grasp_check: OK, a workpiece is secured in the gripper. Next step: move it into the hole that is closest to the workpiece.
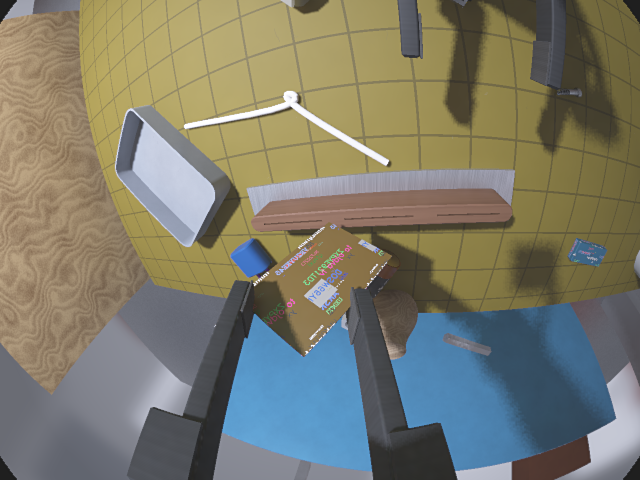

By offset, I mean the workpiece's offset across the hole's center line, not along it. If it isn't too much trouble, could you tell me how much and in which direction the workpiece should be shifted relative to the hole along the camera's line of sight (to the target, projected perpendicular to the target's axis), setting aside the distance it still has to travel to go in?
6.0 mm toward the camera
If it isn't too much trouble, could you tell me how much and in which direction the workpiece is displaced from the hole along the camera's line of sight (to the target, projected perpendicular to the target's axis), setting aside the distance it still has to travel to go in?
6.0 mm away from the camera
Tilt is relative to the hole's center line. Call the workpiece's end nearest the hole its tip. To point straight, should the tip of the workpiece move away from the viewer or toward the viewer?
away
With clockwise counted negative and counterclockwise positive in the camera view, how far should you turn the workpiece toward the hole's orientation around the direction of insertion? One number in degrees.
+15°
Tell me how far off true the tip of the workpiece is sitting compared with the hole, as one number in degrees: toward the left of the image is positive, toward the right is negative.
-27°
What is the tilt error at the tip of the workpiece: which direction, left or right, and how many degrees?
Right, 27°
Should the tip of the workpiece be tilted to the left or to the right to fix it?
The tip should be tilted to the left.
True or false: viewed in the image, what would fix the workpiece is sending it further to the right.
True
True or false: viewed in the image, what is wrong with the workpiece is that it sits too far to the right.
False
